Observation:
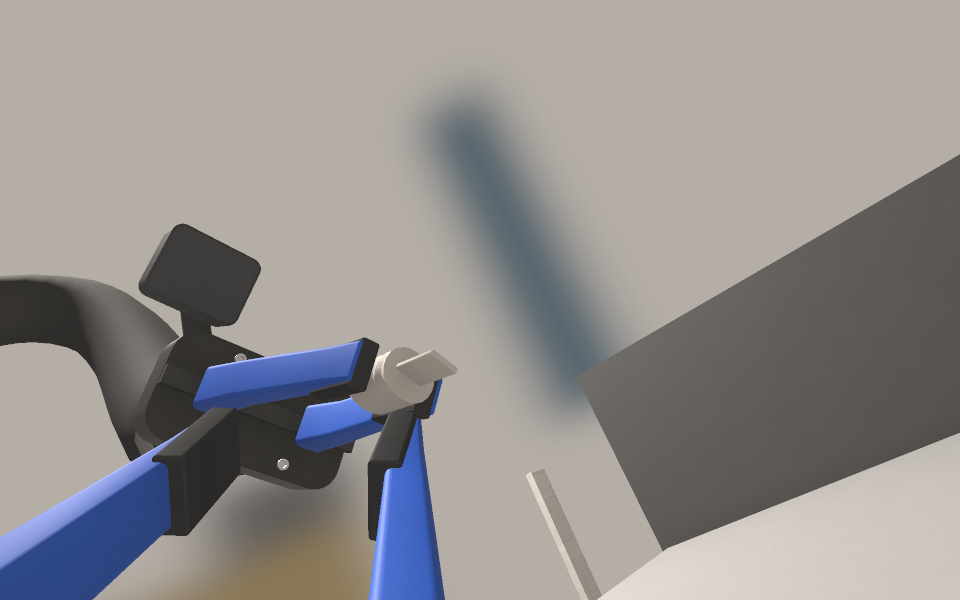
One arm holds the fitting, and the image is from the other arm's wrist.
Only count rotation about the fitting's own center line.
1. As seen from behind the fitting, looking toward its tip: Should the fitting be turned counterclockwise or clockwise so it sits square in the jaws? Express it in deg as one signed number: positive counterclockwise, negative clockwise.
-13
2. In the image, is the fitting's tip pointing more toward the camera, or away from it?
Toward
